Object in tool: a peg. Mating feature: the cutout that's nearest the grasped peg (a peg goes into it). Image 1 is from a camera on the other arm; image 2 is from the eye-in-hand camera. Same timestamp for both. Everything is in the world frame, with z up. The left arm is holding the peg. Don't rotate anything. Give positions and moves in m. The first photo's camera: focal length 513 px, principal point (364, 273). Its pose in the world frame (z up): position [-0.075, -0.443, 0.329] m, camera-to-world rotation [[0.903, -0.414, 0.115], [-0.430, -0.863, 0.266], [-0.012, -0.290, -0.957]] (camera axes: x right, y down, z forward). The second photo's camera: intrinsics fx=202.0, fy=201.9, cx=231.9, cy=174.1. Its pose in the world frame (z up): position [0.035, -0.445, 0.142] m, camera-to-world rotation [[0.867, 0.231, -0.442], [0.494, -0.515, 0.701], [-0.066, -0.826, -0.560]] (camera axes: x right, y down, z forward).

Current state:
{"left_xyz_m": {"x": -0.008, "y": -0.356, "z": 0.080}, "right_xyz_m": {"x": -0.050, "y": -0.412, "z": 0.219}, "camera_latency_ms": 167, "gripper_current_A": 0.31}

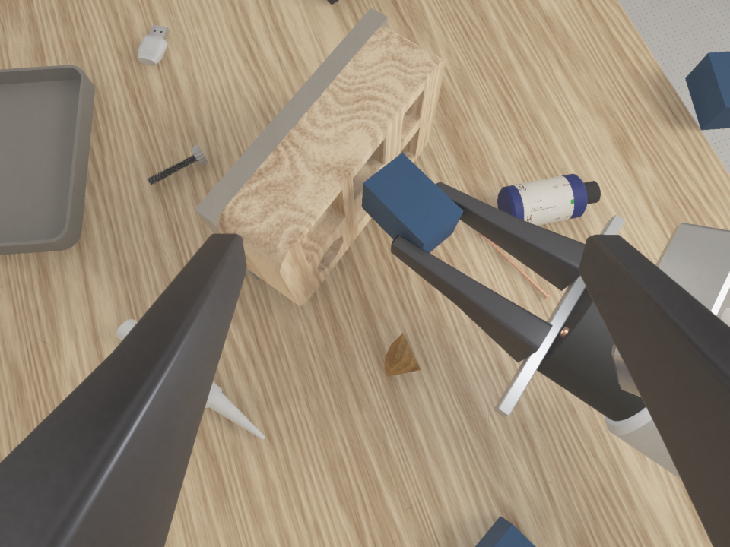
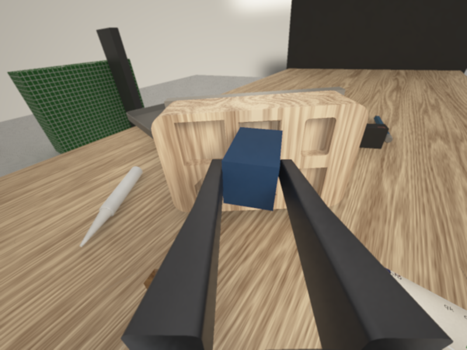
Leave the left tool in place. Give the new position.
{"x": -0.008, "y": -0.356, "z": 0.080}
